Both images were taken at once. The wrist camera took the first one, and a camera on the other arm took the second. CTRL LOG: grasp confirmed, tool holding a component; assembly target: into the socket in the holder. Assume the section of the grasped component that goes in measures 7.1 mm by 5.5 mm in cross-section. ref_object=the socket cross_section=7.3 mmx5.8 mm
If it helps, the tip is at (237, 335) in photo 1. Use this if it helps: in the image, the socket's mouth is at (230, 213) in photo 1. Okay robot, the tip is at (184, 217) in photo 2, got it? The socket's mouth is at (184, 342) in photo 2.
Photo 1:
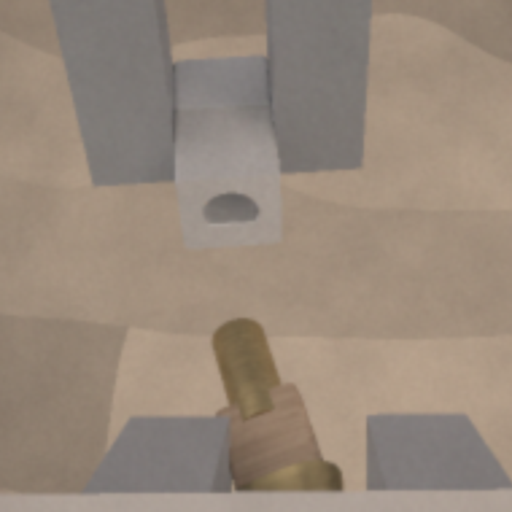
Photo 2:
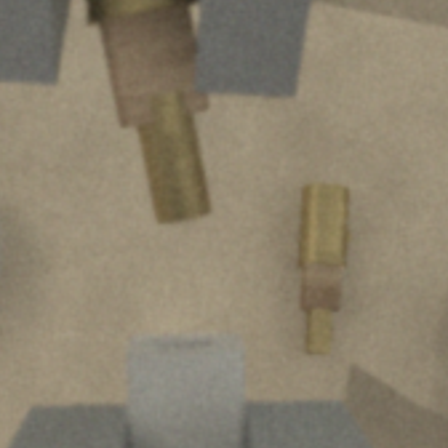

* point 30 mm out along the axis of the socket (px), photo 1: (243, 406)
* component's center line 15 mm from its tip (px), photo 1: (265, 426)
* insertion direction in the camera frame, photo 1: [-0.09, -0.81, 0.59]
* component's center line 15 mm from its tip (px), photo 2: (160, 95)
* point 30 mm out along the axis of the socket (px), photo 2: (179, 82)
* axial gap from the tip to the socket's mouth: 14 mm
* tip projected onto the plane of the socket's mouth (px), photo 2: (186, 331)
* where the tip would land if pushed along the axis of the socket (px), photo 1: (232, 252)
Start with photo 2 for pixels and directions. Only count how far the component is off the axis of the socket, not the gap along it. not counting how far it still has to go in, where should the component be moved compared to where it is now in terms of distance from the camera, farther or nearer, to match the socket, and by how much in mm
nearer, 8 mm
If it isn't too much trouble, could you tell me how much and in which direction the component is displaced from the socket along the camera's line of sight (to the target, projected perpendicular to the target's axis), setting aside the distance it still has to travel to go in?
8 mm away from the camera
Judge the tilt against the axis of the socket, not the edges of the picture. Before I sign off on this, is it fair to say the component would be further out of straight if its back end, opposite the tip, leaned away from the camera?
No
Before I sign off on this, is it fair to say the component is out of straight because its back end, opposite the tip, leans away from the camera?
No
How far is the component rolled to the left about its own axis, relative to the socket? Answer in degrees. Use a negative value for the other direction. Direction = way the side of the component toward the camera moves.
-14
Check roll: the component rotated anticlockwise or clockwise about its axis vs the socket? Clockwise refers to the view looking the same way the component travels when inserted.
anticlockwise
